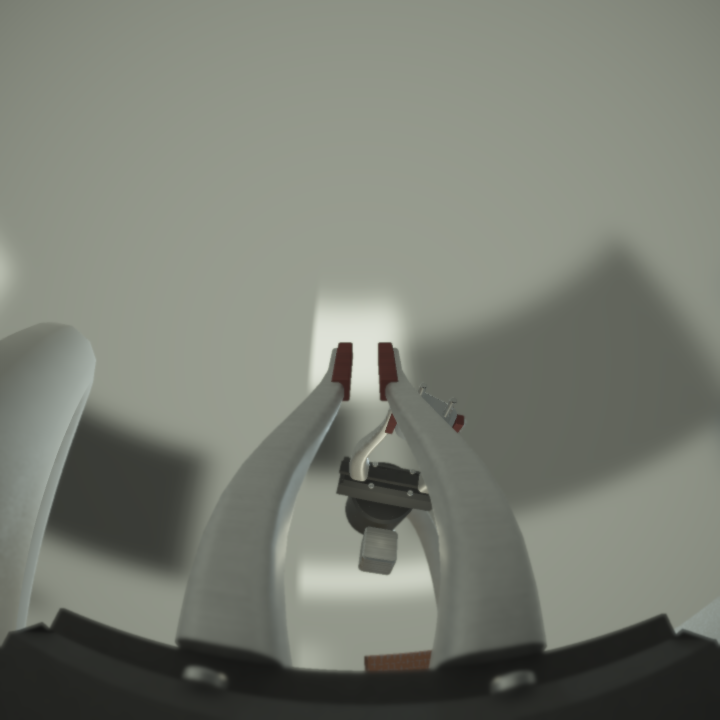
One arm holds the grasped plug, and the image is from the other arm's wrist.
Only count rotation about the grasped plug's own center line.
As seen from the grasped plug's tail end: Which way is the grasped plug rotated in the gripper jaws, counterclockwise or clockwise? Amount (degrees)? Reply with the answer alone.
19° counterclockwise
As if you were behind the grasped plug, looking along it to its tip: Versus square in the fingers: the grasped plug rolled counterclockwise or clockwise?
counterclockwise
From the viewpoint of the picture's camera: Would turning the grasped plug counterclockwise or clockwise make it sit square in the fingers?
counterclockwise
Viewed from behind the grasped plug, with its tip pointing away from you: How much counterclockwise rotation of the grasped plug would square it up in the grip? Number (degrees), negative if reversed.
-19
